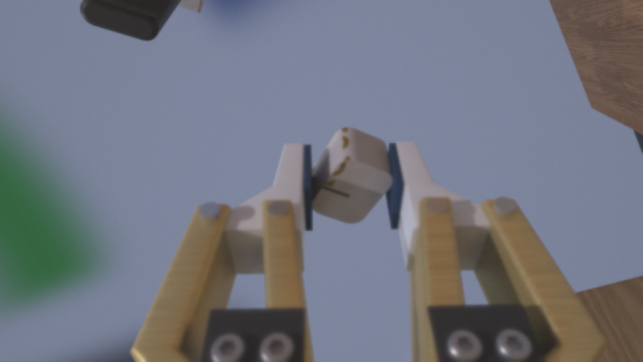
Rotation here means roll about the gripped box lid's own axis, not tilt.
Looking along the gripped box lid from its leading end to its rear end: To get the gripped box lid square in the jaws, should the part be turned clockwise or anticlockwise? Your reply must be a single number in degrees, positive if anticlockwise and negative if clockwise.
-27
